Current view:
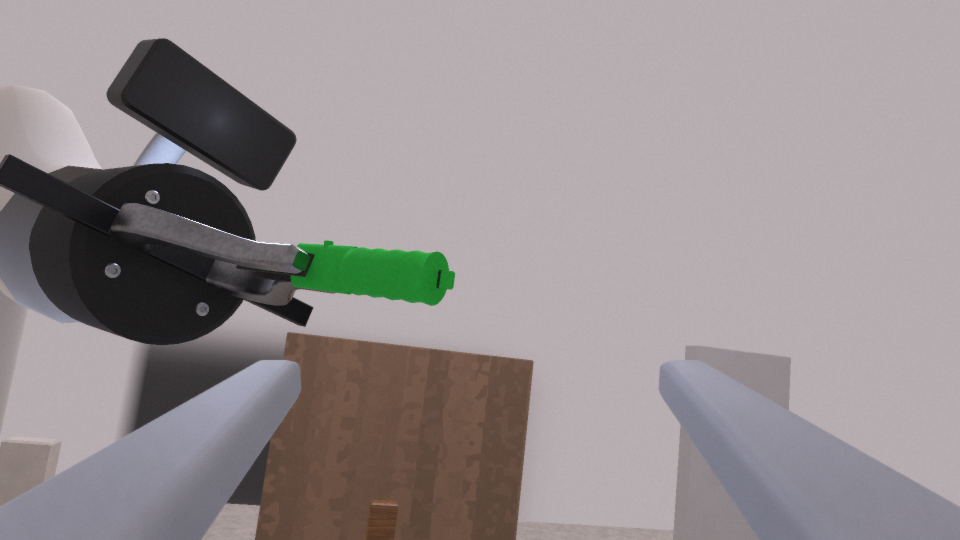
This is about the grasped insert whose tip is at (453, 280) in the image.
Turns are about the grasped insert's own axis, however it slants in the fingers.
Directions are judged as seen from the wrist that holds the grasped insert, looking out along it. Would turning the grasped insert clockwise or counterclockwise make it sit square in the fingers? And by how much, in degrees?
counterclockwise, 18 degrees
